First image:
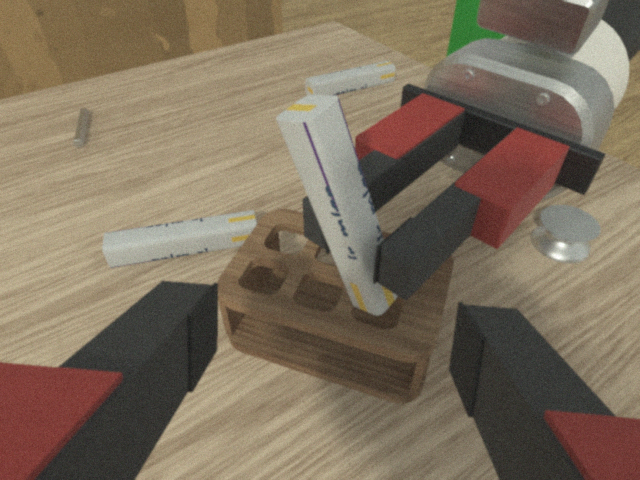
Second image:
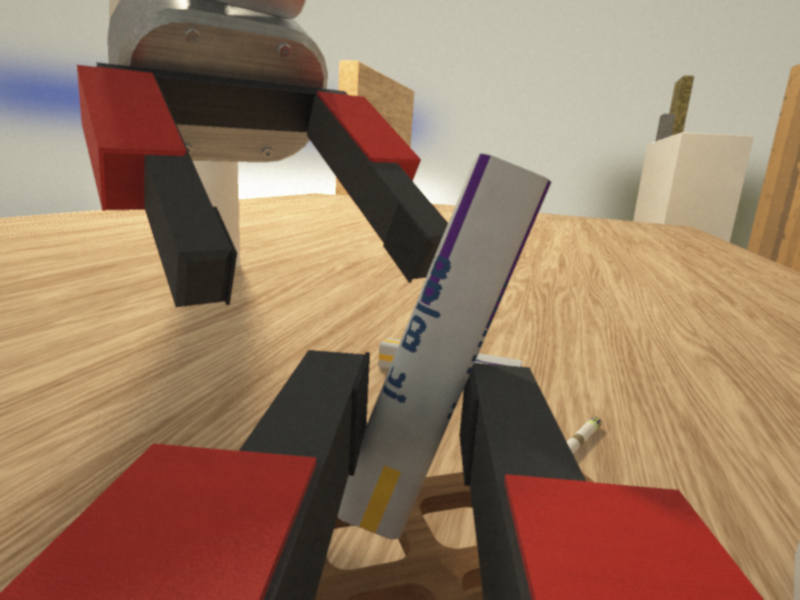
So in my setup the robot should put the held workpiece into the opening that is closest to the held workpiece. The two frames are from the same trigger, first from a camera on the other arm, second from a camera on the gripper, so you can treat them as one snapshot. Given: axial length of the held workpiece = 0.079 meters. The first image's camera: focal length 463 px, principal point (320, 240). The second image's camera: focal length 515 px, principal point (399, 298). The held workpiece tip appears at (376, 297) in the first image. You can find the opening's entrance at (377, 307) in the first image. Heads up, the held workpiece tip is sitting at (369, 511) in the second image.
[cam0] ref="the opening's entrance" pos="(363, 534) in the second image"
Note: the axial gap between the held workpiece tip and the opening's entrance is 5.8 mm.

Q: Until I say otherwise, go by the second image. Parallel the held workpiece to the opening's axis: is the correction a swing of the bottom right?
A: Yes
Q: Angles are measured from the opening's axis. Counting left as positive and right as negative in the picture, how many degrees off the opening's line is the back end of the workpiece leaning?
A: -18.1°
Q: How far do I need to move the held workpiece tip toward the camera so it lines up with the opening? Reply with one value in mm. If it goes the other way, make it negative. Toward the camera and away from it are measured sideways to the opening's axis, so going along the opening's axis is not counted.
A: 0
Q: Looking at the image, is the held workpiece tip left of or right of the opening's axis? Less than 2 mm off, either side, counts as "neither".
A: neither
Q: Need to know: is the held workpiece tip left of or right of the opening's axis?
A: Right
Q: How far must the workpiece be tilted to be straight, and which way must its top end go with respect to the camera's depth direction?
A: 6.9 degrees, top end toward the camera
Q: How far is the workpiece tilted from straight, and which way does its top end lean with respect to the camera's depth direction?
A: 6.9 degrees, top end away from the camera
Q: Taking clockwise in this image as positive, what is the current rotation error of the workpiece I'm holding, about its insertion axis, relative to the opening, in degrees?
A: +21.9°
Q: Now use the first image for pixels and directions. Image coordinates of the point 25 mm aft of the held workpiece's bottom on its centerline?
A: (358, 248)
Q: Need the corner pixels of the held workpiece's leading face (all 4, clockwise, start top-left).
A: (372, 278), (403, 290), (380, 317), (349, 304)
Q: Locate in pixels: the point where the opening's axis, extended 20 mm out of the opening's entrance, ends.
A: (382, 272)
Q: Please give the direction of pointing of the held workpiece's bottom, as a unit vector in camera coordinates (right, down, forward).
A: [0.32, 0.75, 0.57]
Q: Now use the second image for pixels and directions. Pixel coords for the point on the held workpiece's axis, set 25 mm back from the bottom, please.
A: (411, 410)
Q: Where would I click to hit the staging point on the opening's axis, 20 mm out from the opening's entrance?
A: (368, 455)
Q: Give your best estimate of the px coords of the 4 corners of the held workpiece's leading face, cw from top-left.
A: (342, 482), (402, 506), (400, 544), (332, 517)
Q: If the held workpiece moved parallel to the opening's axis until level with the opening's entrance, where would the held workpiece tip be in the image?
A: (368, 533)
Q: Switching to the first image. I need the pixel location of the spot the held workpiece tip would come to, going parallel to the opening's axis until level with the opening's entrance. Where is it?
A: (375, 307)
